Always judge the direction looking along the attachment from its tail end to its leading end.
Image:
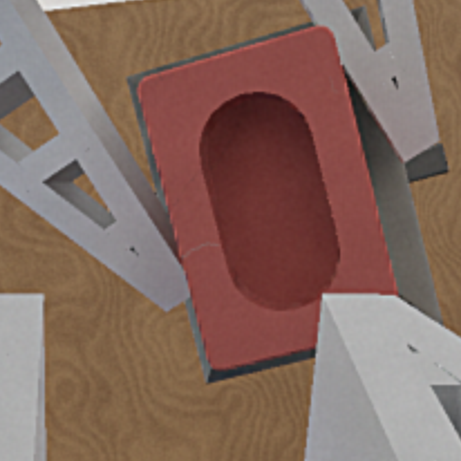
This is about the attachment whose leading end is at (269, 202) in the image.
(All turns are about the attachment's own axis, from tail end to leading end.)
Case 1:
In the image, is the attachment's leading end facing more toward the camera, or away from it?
Toward
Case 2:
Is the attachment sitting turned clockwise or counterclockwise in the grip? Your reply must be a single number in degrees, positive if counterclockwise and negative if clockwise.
18
